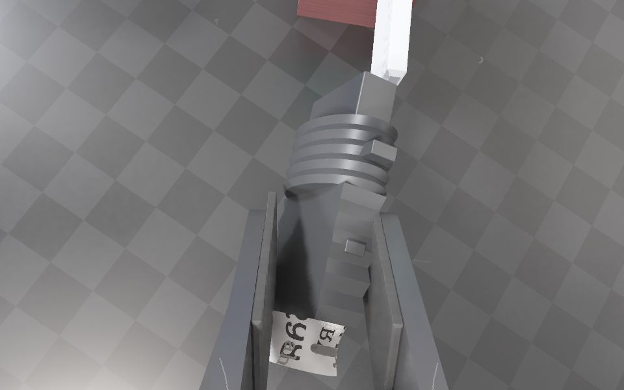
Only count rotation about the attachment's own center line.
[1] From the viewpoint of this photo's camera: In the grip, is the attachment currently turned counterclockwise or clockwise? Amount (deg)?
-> Clockwise, 25 deg
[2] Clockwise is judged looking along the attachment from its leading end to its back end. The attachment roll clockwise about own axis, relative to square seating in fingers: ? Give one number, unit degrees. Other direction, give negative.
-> -25
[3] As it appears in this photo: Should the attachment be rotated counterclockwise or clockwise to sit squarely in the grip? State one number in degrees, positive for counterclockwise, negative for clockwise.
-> 25
